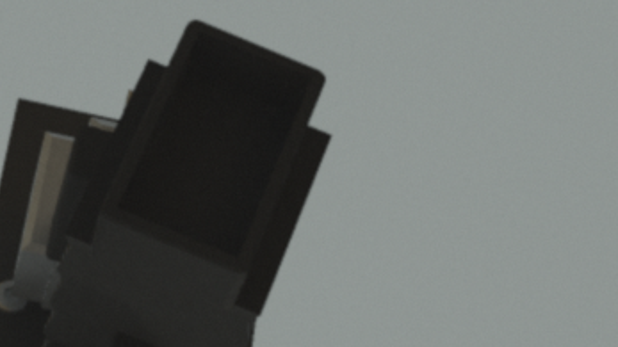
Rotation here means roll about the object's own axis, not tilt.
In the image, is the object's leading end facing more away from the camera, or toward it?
Toward
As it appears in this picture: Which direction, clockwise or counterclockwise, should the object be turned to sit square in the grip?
Counterclockwise
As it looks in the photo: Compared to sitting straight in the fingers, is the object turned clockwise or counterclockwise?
Clockwise
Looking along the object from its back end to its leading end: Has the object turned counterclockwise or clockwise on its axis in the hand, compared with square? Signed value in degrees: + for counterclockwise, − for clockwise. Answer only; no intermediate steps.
12.9
